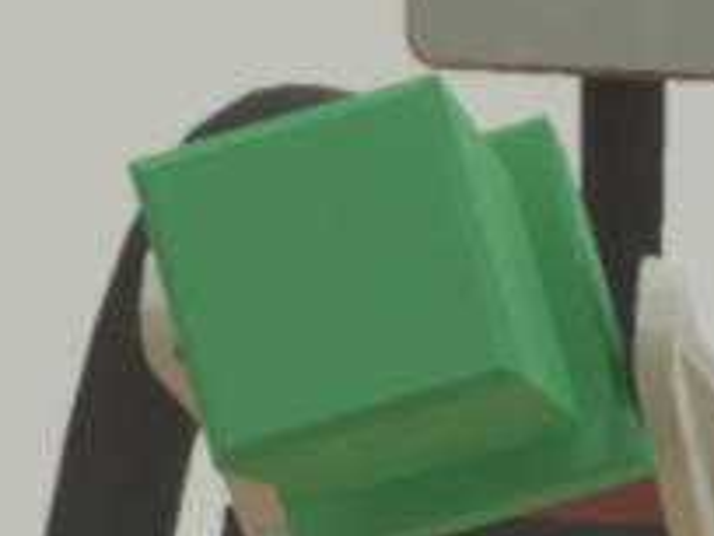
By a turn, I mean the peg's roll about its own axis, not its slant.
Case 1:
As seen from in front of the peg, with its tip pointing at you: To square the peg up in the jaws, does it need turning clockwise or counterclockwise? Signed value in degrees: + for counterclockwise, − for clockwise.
-19
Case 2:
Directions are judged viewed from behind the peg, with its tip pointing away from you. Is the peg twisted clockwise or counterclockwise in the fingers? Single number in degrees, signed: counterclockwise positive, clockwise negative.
-19
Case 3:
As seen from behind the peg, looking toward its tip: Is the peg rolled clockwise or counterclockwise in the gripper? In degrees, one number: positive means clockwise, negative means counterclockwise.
19
